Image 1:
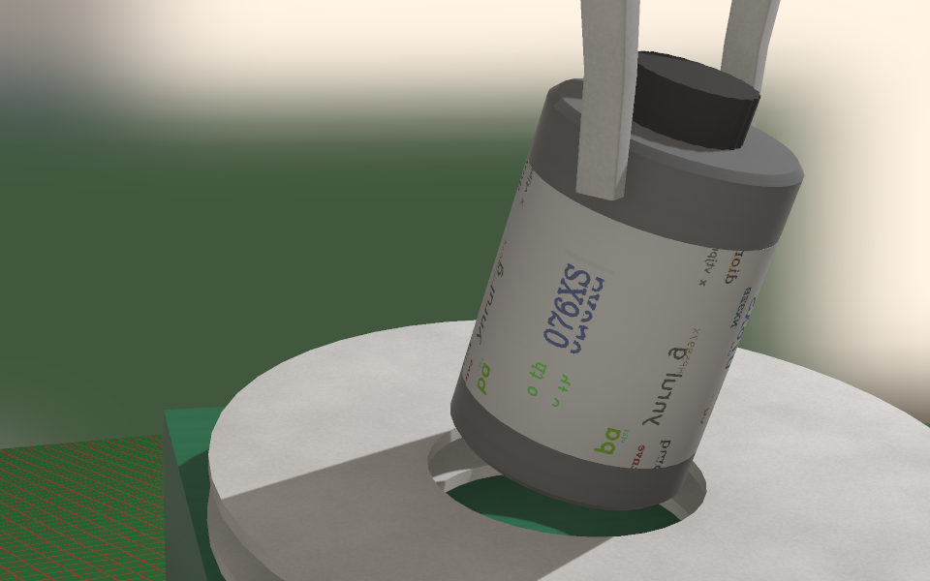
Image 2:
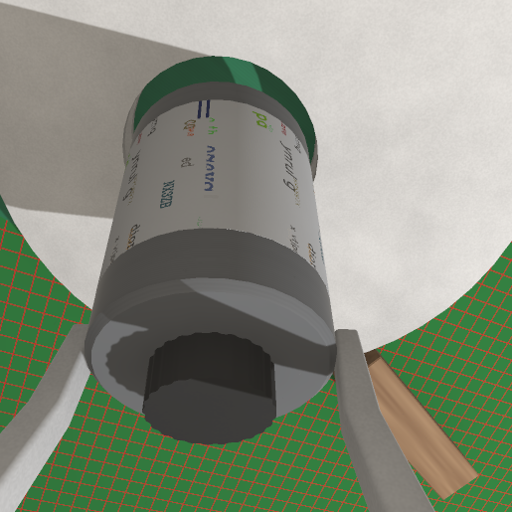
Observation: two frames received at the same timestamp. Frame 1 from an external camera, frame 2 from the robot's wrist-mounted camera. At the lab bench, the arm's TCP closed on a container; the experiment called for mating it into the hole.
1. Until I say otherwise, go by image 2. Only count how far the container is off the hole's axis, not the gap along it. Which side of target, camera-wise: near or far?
Near.
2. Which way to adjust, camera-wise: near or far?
Far.
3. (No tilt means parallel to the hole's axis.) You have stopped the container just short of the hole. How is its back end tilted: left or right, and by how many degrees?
Right, 6.0°
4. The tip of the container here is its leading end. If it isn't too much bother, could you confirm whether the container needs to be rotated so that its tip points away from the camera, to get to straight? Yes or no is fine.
Yes
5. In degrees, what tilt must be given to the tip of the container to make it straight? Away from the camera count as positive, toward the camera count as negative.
+10.7°
